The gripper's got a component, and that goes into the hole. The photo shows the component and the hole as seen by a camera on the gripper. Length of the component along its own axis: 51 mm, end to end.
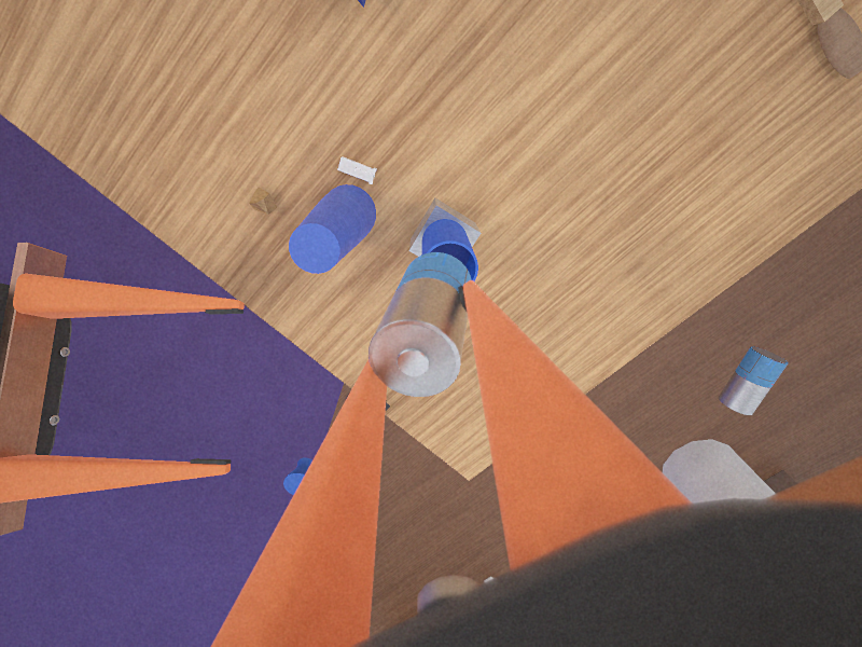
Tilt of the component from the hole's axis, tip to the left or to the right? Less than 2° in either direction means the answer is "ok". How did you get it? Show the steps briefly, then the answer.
Tip at (437, 284)
50 mm back along its center line: (413, 361)
If it were straight, that would be at (442, 344)
The difference has a component of 31.6 px to the left
At about 3.66 px/mm, that's 31.6 / 3.66 = 8.6 mm
Its tail end leans asin(8.6 / 50) = 10° that way, so its tip points to the right
=> right
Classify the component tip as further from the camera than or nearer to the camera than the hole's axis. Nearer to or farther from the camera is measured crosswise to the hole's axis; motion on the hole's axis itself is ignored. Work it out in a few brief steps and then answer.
Tip at (437, 284), hole at (449, 269)
Gap along the axis ≈ 60.7 mm
Pushed straight in, it lands at (434, 245)
Its miss has a component of 25.4 px nearer to the camera
Scale that way ≈ 1.9 px/mm
Offset = 25.4 / 1.9 = 13.4 mm
=> nearer
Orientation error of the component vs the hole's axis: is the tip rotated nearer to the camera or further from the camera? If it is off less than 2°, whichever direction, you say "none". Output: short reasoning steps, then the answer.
Tip at (437, 284)
50 mm back along its center line: (413, 361)
If it were straight, that would be at (442, 344)
The difference has a component of 14.1 px further from the camera
At about 3.25 px/mm, that's 14.1 / 3.25 = 4.3 mm
Its tail end leans asin(4.3 / 50) = 5° that way, so its tip points nearer to the camera
=> nearer
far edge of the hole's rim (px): (452, 293)
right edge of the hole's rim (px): (475, 265)
